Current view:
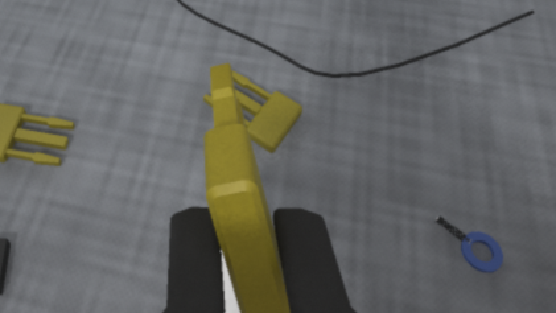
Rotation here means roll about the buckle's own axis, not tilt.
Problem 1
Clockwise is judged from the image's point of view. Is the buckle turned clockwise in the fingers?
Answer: No
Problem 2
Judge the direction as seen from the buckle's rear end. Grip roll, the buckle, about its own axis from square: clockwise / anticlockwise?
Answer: Anticlockwise
